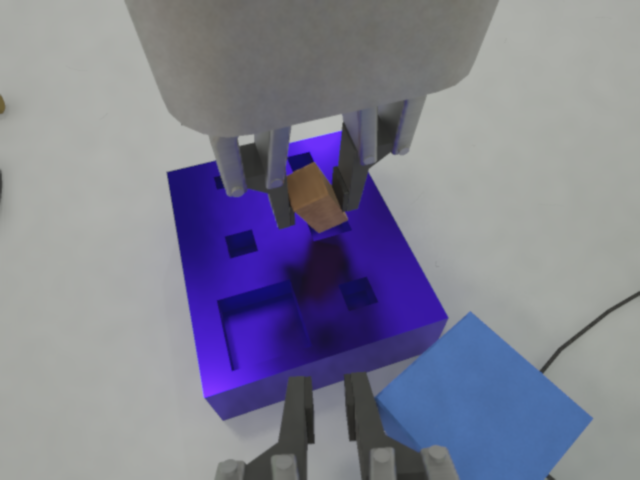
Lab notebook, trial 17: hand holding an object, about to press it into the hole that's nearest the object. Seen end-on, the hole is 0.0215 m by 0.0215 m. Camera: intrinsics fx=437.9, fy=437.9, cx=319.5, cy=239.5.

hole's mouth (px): [326, 220]
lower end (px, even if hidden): [328, 212]
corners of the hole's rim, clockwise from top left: [302, 211], [338, 201], [352, 230], [313, 241]
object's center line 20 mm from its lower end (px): [318, 201]
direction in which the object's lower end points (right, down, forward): [0.26, 0.21, 0.94]
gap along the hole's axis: 10.4 mm
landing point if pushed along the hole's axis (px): [328, 225]

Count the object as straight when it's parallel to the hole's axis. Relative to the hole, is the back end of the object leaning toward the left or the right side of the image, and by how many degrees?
Toward the left side, 14 degrees

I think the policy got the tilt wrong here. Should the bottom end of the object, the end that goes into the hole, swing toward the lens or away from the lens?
toward

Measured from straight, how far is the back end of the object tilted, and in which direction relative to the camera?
23°, toward the camera

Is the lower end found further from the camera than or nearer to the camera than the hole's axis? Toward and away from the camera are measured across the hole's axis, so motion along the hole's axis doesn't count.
nearer

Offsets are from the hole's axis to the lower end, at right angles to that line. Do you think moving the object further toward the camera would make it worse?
Yes

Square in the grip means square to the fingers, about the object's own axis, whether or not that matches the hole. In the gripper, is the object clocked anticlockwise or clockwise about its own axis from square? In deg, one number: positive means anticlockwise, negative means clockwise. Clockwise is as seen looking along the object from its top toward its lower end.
3

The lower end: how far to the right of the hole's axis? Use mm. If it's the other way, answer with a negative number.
0.8

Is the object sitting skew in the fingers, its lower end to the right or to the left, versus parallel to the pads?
right
